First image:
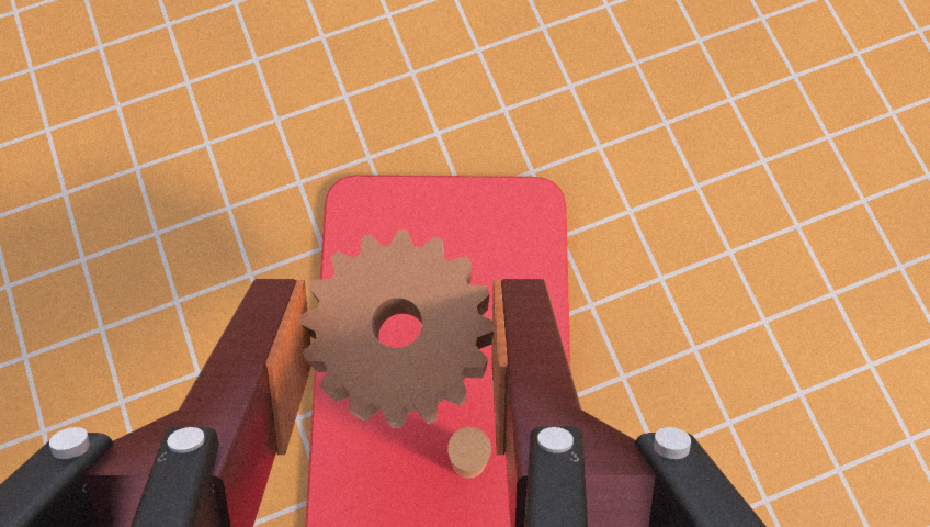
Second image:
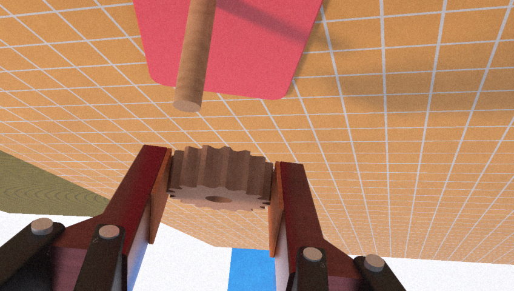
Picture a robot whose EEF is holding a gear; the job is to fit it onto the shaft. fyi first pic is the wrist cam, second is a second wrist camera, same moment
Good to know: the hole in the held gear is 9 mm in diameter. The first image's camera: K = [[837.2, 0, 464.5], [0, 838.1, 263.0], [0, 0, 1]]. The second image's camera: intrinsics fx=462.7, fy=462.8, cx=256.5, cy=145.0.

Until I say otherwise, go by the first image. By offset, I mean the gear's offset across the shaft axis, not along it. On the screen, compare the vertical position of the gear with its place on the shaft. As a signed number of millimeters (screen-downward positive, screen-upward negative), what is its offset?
-20.4 mm
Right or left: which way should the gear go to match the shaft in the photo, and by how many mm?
Right, 13.0 mm
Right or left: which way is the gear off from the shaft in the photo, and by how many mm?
Left, 13.0 mm
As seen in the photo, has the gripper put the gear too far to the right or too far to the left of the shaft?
It has put it too far to the left.
